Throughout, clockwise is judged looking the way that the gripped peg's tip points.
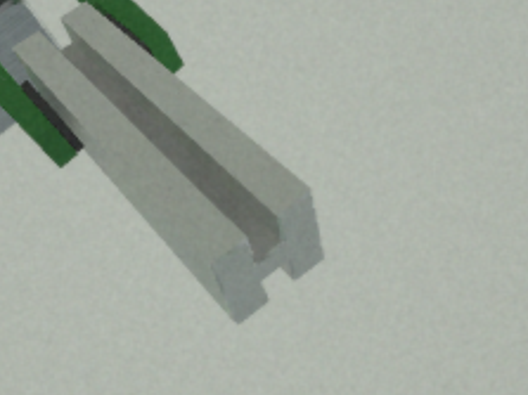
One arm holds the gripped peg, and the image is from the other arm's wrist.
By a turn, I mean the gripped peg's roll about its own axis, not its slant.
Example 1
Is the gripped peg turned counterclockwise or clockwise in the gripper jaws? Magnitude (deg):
8° counterclockwise
